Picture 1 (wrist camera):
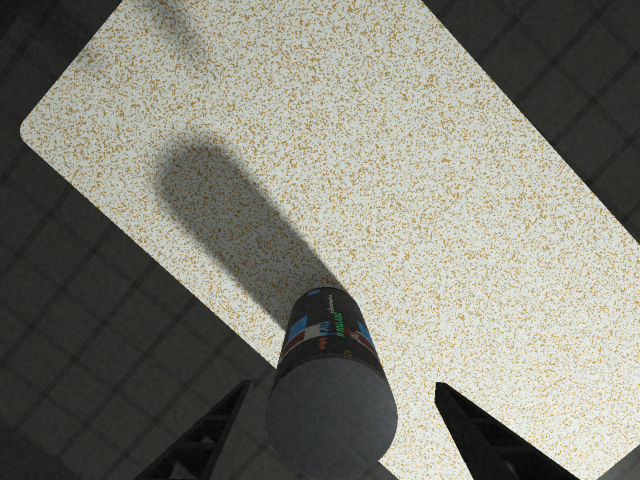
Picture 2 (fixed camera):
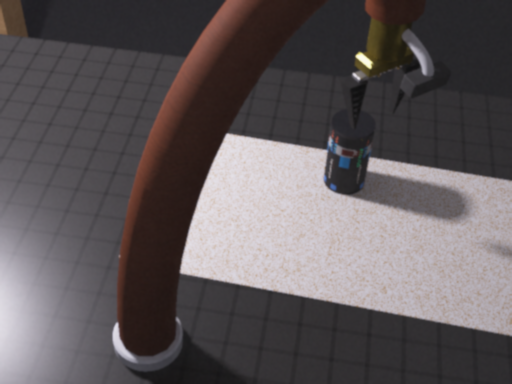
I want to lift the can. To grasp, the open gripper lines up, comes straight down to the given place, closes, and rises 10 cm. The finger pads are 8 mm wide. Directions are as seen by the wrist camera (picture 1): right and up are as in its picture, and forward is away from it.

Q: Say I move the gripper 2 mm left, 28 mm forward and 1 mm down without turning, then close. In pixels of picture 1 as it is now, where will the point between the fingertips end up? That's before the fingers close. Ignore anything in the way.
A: [335, 363]

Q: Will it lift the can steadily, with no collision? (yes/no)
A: no

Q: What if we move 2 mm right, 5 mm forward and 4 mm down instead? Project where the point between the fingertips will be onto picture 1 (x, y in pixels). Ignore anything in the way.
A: [348, 395]

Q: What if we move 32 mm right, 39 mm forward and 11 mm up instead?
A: [402, 329]

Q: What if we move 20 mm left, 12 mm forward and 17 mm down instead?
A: [291, 417]

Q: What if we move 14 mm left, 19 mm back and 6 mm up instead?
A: [302, 402]

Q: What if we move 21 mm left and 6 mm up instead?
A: [287, 375]

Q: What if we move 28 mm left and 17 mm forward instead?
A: [273, 371]

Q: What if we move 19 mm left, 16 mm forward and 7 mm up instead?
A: [295, 355]
